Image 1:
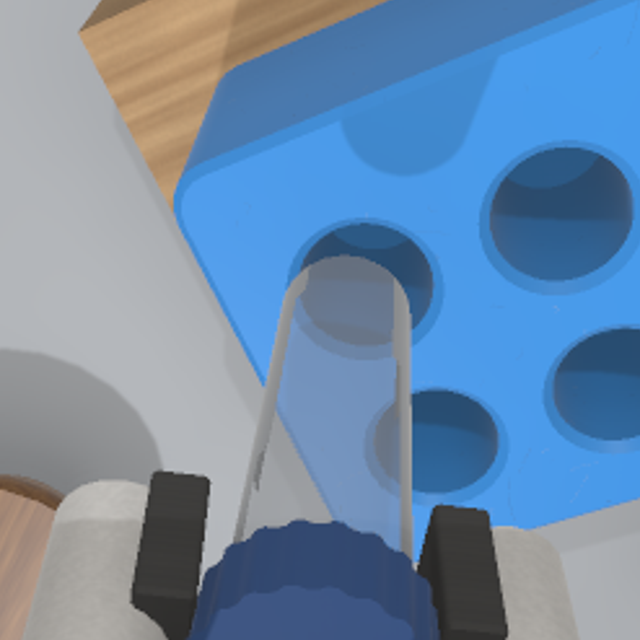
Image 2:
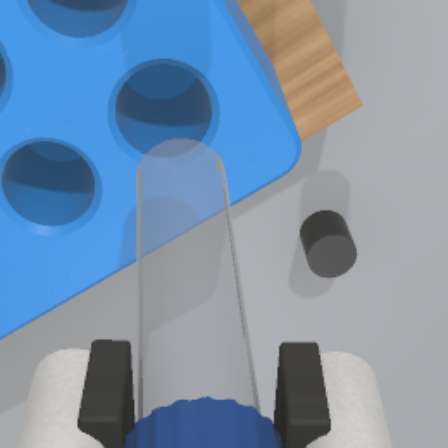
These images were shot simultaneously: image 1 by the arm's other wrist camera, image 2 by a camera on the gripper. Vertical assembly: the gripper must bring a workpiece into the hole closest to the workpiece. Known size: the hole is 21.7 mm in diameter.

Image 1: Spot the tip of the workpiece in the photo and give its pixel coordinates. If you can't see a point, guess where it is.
(345, 314)
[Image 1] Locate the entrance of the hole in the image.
(365, 291)
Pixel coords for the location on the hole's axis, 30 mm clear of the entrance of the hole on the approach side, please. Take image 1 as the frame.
(355, 391)
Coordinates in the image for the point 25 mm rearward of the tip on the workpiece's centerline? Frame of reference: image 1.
(338, 391)
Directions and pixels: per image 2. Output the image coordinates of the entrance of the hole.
(163, 115)
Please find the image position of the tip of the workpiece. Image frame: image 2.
(181, 176)
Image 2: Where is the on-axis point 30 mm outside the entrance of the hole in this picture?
(168, 175)
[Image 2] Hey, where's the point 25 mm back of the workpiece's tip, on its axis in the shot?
(186, 247)
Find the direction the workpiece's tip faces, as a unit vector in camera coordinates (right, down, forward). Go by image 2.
[-0.06, -0.70, 0.71]
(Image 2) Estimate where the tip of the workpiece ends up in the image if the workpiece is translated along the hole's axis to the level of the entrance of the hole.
(177, 139)
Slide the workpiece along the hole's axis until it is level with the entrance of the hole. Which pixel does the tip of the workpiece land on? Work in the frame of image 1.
(352, 256)
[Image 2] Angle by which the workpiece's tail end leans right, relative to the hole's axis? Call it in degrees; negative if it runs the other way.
-1
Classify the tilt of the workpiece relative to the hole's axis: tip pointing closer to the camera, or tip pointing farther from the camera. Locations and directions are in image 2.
Closer
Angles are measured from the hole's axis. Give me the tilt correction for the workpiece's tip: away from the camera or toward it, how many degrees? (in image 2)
Away from the camera, 6°
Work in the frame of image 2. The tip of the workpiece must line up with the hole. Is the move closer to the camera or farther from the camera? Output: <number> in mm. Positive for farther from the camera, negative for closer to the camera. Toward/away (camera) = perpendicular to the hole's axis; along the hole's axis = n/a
-5.7
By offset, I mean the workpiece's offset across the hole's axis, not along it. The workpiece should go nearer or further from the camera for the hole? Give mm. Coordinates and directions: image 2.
Nearer, 5.7 mm.
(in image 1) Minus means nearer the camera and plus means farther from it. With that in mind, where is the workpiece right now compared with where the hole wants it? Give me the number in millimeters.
-5.7 mm
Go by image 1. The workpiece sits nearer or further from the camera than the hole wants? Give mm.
Nearer, 5.7 mm.
